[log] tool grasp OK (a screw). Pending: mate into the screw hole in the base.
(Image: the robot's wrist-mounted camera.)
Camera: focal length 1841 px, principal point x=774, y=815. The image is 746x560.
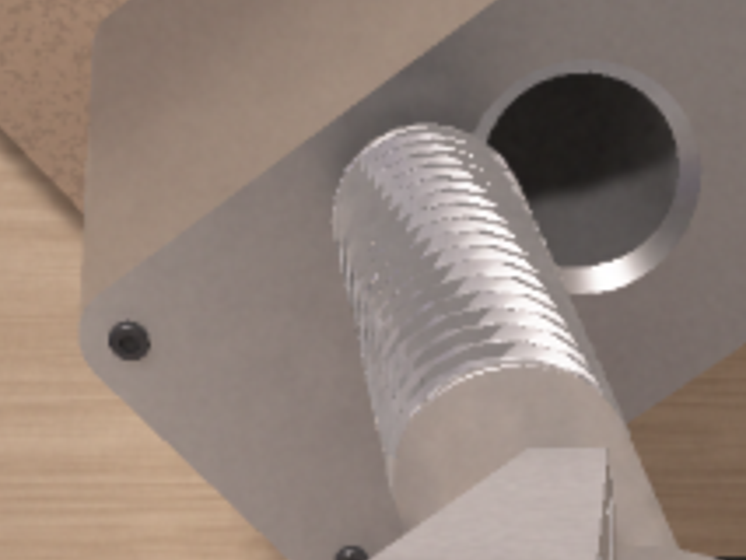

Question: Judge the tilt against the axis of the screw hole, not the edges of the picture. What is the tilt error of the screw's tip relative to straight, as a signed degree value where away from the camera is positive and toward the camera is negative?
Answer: +2°
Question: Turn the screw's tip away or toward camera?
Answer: toward
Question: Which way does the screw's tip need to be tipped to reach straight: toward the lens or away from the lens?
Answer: Toward the lens, by 2°.
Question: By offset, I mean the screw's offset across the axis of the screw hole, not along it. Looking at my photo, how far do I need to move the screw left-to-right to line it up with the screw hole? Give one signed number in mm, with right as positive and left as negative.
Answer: +16 mm
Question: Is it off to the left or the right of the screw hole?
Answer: left
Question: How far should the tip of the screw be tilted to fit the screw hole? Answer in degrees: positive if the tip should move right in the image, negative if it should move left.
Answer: +2°
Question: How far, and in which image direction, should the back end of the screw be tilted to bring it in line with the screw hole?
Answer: 2° to the left
